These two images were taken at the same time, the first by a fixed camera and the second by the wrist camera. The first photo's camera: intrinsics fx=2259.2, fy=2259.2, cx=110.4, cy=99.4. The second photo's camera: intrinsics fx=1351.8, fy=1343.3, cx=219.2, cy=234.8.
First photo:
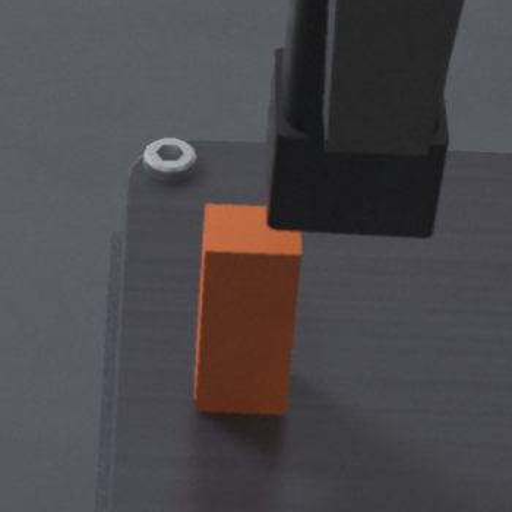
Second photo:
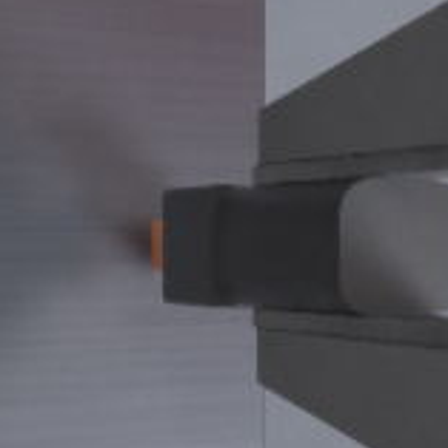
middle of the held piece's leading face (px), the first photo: (347, 190)
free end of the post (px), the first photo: (252, 229)
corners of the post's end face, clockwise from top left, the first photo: (205, 204), (299, 207), (301, 254), (204, 250)
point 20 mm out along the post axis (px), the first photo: (264, 84)
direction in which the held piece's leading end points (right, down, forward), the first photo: [-0.03, 0.77, 0.63]
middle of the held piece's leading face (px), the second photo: (223, 246)
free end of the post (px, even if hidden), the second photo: (264, 246)
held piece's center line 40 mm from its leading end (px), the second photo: (403, 247)
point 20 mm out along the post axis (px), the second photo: (346, 246)
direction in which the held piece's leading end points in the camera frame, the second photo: [-0.45, 0.01, 0.89]
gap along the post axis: 6.1 mm
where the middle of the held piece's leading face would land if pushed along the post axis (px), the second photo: (201, 246)
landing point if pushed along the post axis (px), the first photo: (342, 232)
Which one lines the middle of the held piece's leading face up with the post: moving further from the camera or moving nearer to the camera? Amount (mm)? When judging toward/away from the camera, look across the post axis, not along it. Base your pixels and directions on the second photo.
further, 9.6 mm
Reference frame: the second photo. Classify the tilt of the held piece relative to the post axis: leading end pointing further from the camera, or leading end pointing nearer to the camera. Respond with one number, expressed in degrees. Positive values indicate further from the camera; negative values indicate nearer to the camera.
1
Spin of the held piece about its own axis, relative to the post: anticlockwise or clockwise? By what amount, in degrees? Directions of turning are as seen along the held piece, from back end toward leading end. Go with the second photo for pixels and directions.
0 deg
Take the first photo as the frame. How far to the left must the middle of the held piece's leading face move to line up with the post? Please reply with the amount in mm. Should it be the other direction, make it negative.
9.6
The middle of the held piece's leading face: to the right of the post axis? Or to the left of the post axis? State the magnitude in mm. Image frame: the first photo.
right, 9.6 mm
